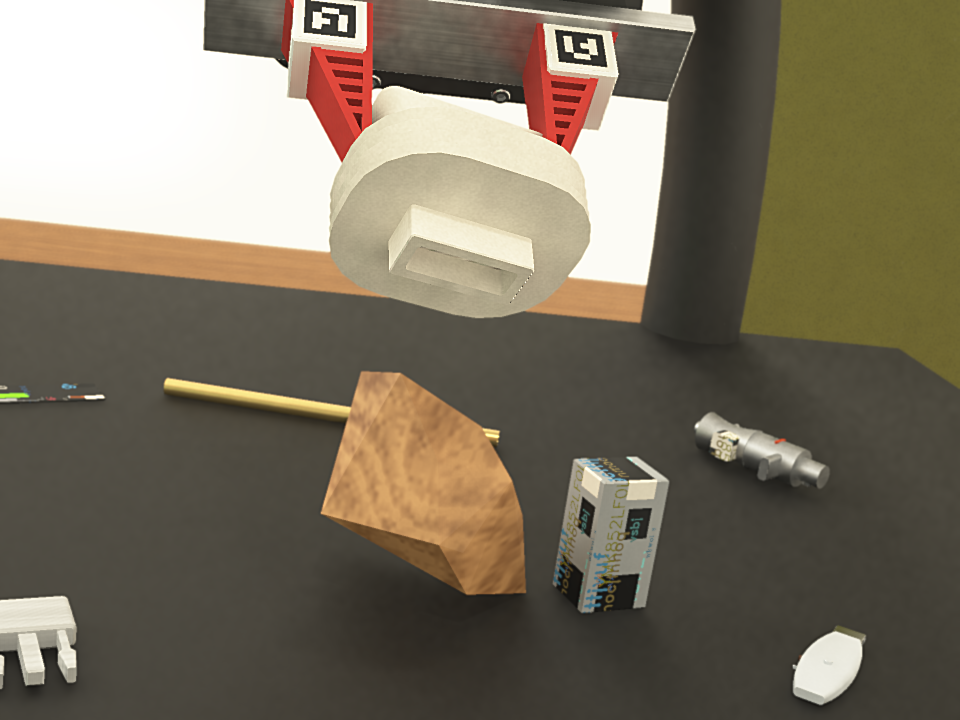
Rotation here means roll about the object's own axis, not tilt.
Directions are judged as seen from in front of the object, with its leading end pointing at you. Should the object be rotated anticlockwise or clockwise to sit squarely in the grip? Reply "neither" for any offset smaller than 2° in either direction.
Anticlockwise
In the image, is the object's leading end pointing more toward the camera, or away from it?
Toward
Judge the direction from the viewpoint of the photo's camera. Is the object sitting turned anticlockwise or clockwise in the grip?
Clockwise
